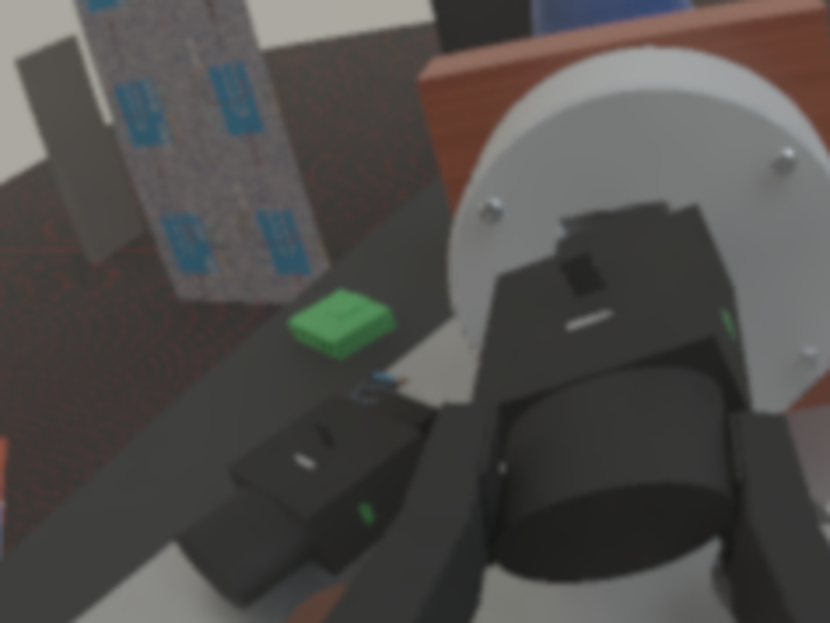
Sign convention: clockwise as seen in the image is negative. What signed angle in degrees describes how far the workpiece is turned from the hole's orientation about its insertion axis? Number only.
12
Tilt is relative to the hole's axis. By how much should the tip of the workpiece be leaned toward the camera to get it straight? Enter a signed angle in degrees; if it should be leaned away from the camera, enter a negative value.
-6°
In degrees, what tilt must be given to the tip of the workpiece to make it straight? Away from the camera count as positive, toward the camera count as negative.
+6°
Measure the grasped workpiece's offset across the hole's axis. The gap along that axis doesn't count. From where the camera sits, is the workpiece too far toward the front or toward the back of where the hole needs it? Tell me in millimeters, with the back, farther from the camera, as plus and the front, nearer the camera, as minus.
-2 mm
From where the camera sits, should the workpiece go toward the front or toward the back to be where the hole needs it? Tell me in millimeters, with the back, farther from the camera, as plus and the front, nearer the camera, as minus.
+2 mm
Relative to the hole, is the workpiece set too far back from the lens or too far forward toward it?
Too far forward toward the lens, 2 mm.
